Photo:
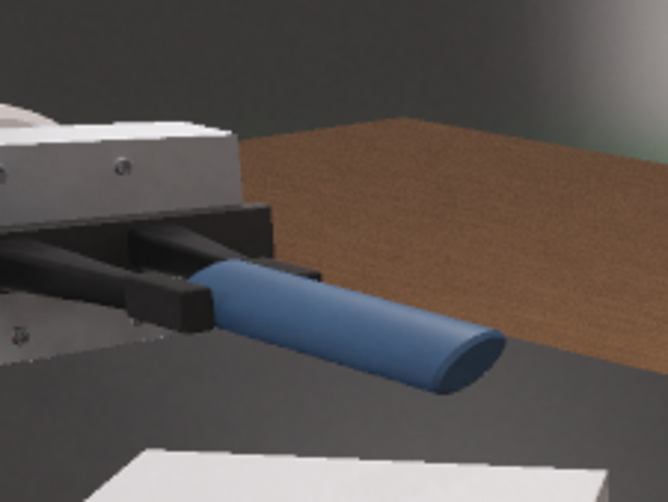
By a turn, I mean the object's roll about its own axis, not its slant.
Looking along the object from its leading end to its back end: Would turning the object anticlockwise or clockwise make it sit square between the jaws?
clockwise

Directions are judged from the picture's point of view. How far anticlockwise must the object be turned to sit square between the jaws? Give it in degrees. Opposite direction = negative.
-20

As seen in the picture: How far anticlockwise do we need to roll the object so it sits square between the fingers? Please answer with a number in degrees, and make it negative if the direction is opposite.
-20
